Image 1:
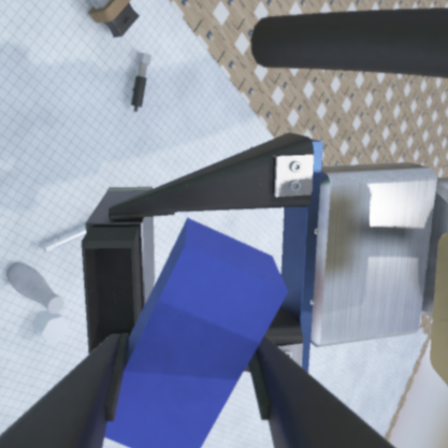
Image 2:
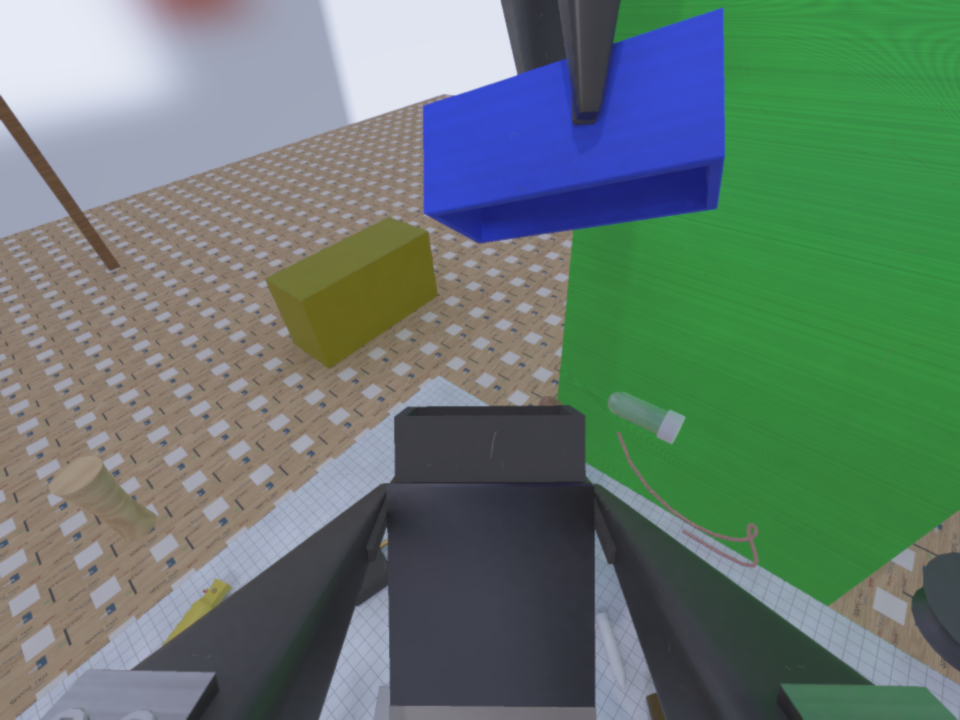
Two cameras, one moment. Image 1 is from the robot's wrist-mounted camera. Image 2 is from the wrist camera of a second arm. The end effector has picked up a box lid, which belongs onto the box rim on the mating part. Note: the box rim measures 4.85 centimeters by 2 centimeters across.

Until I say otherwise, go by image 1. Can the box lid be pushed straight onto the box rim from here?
No. Turn the box lid 25.6° anticlockwise, as seen from its tail end. Move the box lid 26 mm to the left and 22 mm away from the viewer. Then push it straight on.
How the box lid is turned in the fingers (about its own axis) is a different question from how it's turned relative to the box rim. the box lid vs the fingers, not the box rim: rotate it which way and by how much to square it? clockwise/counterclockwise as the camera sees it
counterclockwise, 25.6°
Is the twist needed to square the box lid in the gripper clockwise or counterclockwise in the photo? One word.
counterclockwise
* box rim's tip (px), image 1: (110, 300)
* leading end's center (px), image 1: (188, 318)
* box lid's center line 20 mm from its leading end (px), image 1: (186, 358)
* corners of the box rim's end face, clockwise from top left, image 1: (80, 241), (134, 240), (138, 356), (88, 357)
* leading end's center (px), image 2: (569, 212)
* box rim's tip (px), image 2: (488, 410)
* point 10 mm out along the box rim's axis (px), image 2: (488, 374)
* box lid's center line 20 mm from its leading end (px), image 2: (568, 115)
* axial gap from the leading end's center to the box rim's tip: 45 mm
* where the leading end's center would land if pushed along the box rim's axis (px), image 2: (570, 430)
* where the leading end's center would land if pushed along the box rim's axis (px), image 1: (186, 259)
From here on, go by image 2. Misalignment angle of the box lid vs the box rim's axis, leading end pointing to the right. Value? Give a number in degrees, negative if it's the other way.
0.0
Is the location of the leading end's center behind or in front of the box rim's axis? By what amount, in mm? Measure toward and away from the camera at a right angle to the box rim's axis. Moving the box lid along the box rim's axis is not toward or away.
in front, 28 mm
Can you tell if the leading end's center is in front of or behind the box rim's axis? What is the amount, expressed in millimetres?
in front, 28 mm
